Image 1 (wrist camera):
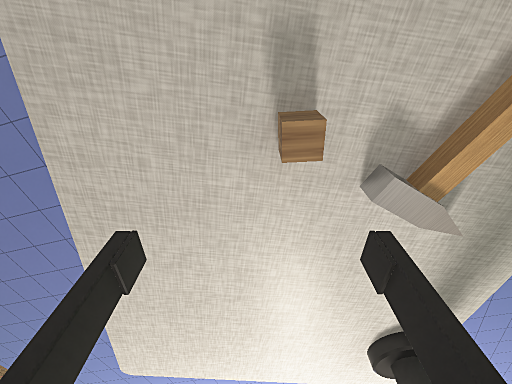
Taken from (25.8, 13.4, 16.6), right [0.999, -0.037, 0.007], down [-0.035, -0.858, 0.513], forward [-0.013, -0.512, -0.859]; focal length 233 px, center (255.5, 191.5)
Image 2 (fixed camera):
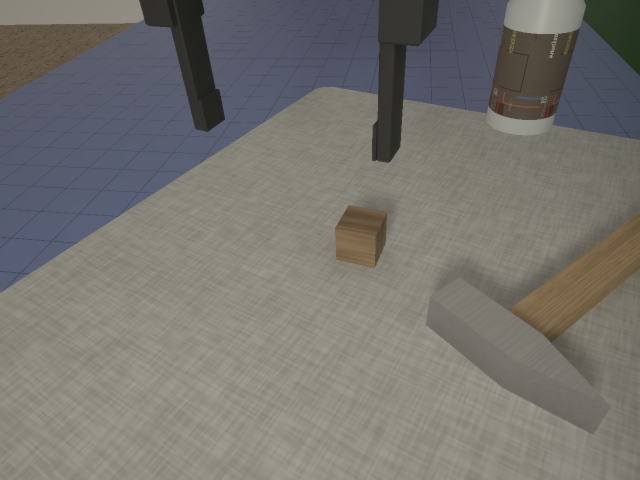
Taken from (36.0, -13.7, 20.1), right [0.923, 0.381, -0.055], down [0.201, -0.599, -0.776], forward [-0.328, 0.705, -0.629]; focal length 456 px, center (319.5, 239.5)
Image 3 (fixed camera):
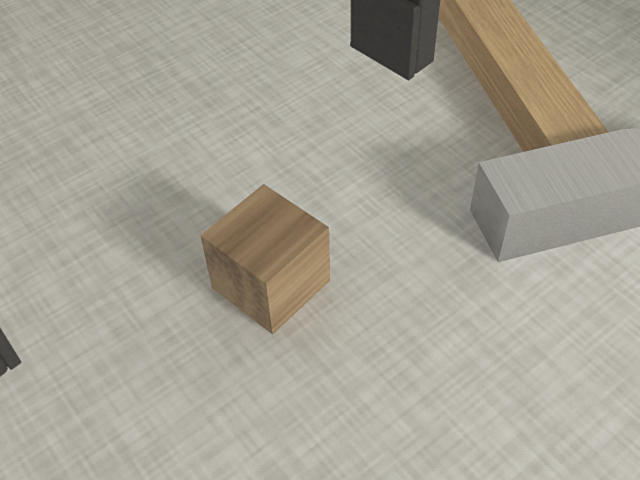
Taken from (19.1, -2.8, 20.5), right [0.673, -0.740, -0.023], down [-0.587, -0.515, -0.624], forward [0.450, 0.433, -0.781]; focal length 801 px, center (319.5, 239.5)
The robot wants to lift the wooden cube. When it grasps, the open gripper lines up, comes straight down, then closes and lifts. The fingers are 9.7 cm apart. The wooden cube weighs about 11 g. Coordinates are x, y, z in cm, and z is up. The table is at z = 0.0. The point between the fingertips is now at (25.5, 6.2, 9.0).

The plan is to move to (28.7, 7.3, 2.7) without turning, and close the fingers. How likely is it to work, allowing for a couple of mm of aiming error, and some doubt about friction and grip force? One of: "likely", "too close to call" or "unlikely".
too close to call

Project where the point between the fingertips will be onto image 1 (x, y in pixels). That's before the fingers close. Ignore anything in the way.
(302, 161)

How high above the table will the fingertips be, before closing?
2.7 cm
